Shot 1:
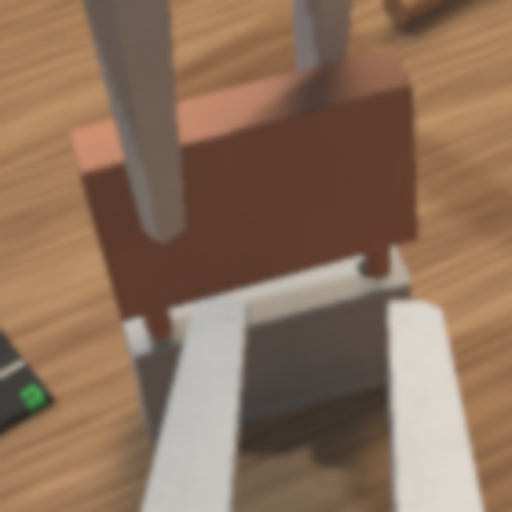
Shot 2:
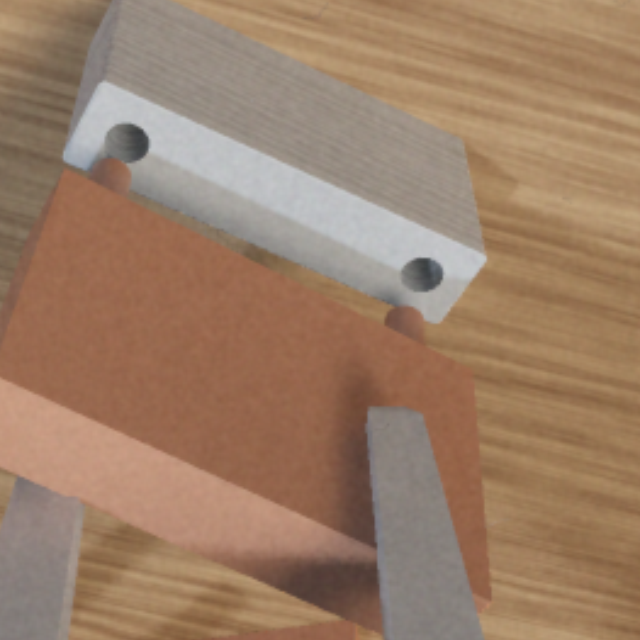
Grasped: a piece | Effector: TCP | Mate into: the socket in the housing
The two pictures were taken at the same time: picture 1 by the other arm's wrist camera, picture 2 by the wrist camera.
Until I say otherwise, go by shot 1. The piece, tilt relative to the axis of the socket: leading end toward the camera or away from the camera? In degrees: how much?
away, 1.4°

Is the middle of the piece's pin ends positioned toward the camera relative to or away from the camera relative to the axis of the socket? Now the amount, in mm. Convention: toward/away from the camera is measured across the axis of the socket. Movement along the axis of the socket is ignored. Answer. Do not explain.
toward, 4.5 mm

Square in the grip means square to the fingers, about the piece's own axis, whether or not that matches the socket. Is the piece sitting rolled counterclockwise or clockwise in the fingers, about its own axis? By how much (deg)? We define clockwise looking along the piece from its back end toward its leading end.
clockwise, 27.1°

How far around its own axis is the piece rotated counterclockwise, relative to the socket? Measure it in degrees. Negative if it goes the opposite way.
-1.2

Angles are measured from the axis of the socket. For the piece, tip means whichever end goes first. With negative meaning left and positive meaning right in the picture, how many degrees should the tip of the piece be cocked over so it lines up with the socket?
-2.9°

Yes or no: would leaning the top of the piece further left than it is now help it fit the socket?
no
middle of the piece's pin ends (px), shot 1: (270, 301)
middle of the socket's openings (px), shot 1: (265, 294)
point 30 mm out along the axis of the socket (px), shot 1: (257, 192)
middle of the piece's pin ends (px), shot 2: (261, 248)
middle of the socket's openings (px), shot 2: (278, 210)
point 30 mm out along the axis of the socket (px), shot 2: (277, 345)
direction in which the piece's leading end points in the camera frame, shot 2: [0.08, -0.57, 0.82]
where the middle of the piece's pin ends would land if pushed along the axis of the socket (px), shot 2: (261, 235)
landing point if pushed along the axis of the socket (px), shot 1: (271, 311)

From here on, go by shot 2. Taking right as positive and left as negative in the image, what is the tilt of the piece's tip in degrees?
3.1°

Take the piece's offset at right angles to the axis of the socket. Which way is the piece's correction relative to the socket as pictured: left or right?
Right

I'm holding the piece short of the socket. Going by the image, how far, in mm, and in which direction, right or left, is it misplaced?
2.2 mm, left
